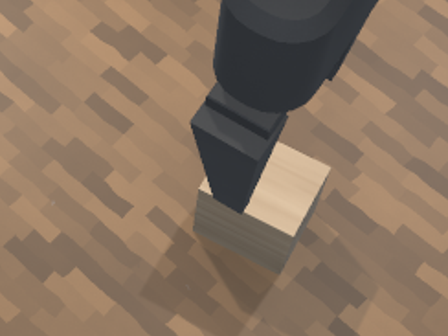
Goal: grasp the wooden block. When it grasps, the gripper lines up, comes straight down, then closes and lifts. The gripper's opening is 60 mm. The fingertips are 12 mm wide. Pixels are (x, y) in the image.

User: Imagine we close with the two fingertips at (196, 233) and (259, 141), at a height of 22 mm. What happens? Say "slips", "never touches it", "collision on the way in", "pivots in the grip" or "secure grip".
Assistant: secure grip
